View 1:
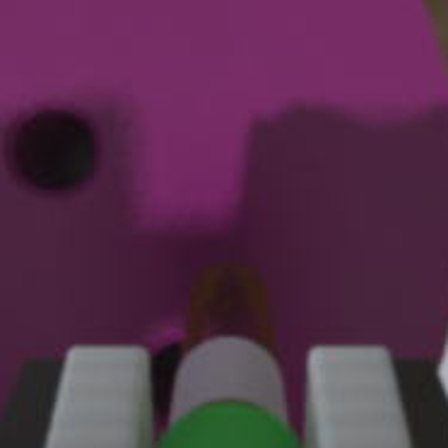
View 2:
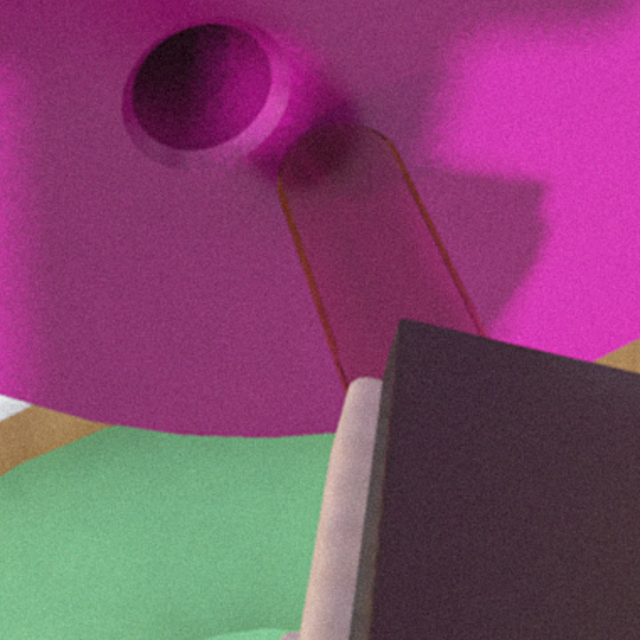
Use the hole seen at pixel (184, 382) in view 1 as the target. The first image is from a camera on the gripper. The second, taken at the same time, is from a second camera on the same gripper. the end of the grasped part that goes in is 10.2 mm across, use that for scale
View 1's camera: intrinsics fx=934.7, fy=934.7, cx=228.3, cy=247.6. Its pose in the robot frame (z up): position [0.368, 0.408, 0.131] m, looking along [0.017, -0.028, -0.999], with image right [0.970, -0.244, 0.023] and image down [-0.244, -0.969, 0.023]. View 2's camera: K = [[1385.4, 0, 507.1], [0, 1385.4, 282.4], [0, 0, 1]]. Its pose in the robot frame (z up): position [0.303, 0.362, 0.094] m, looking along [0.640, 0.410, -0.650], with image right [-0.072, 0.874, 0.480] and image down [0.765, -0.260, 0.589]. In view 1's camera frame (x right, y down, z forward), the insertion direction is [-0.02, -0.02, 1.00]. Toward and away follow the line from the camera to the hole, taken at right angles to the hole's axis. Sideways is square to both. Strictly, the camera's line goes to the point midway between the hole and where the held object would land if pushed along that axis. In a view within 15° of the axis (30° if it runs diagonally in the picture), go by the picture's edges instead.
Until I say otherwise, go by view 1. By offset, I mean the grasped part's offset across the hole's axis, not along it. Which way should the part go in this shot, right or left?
It should go left.

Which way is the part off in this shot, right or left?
It's off to the right.

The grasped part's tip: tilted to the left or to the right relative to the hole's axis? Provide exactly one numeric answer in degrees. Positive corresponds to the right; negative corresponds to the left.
1

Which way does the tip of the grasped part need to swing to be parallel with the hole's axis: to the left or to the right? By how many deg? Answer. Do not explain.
1° left

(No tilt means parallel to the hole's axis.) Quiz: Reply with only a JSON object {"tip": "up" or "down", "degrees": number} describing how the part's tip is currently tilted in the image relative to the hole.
{"tip": "up", "degrees": 12}

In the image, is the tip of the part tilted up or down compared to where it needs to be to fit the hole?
up

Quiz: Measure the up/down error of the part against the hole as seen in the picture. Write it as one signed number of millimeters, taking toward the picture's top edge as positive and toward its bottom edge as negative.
+11.1 mm

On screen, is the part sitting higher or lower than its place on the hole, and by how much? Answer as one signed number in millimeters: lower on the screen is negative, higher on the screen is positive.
+11.1 mm

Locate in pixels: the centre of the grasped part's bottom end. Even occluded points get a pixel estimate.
(228, 298)

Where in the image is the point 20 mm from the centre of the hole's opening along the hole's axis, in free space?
(180, 412)

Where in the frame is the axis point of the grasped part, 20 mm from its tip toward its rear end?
(228, 351)

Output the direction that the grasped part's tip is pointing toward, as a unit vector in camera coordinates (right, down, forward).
[0.00, -0.23, 0.97]

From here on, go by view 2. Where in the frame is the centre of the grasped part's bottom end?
(338, 174)

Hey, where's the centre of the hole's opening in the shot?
(208, 96)

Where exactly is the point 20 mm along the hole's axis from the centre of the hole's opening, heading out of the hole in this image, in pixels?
(313, 250)

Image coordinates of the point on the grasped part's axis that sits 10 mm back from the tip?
(366, 243)

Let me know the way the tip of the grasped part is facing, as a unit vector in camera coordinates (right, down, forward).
[-0.30, -0.57, 0.76]

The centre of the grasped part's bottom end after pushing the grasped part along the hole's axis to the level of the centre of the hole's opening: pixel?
(326, 159)

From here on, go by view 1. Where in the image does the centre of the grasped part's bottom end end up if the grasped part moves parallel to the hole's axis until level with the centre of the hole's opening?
(228, 297)
